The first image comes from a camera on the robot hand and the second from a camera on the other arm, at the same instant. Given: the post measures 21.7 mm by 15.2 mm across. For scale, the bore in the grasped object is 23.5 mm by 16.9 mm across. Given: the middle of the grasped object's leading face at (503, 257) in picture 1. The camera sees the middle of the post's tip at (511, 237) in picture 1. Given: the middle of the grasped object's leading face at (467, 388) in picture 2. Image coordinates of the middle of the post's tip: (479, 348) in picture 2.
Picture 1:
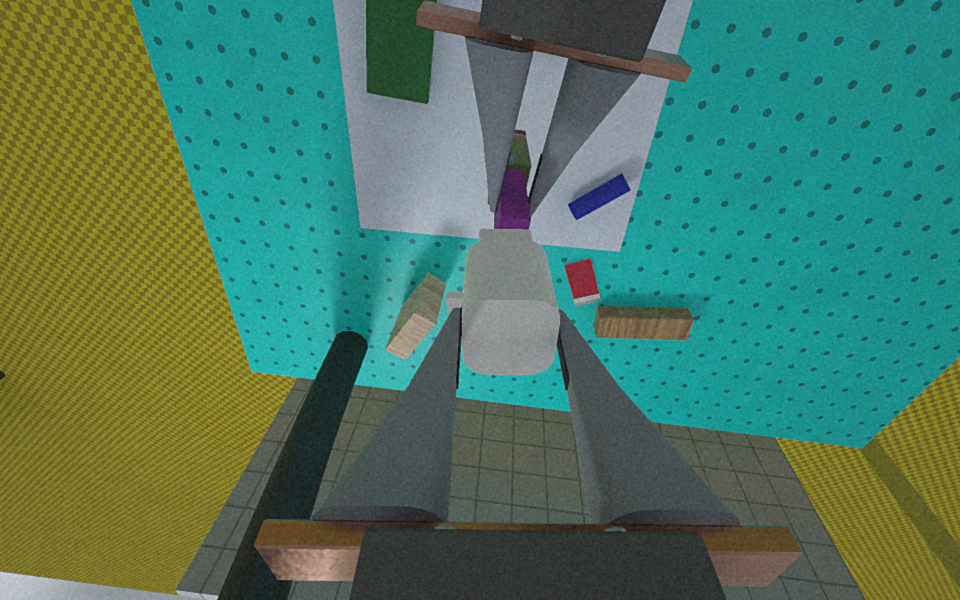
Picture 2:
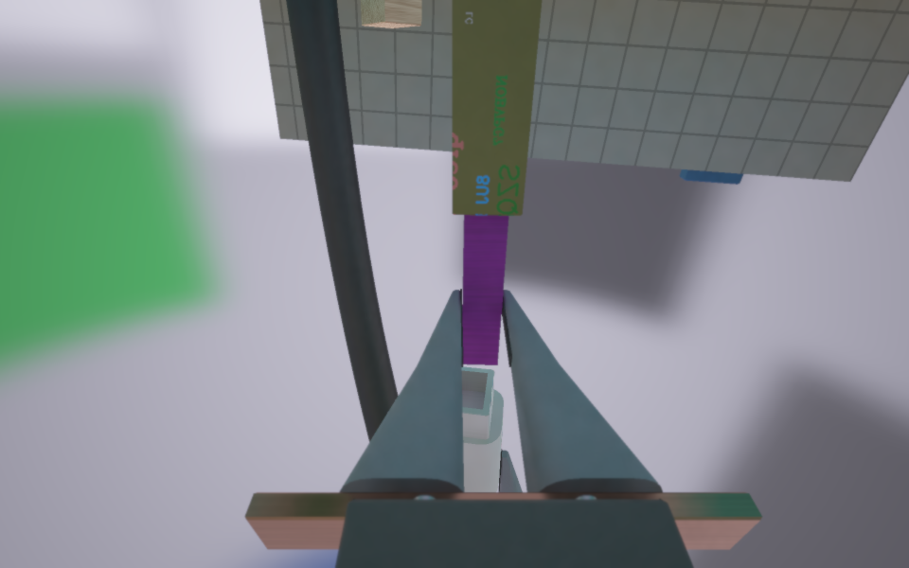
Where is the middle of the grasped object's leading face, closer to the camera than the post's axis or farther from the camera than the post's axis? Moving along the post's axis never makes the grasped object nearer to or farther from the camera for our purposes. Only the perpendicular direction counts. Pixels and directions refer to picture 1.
closer
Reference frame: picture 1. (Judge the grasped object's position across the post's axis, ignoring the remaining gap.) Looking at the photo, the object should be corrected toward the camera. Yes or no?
No
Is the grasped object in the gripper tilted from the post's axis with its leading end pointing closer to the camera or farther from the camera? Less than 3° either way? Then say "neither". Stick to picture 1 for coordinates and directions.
neither
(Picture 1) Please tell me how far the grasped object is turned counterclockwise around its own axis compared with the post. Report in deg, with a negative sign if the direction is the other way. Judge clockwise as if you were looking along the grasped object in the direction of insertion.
7.5
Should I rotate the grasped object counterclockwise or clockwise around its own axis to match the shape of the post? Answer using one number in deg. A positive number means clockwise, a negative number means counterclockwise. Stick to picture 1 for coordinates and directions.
7.5
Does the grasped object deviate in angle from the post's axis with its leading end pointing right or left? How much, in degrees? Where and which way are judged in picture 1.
left, 1.4°
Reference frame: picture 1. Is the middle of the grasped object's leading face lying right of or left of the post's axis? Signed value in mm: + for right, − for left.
-4
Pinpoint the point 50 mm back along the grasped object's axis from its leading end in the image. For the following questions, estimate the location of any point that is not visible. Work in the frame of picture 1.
(508, 328)
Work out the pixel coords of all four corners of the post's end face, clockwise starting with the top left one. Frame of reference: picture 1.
(500, 215), (531, 220), (522, 257), (493, 253)
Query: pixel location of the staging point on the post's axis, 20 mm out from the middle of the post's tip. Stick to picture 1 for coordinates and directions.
(513, 258)
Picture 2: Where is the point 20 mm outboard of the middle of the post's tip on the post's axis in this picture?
(477, 382)
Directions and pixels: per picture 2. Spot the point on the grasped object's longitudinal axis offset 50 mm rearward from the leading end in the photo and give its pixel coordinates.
(467, 458)
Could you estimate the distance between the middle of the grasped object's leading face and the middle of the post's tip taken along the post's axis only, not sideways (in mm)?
23 mm
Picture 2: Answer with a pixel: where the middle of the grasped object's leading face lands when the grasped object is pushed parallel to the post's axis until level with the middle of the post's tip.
(468, 349)
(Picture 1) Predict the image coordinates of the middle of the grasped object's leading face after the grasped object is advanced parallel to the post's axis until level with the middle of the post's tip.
(503, 234)
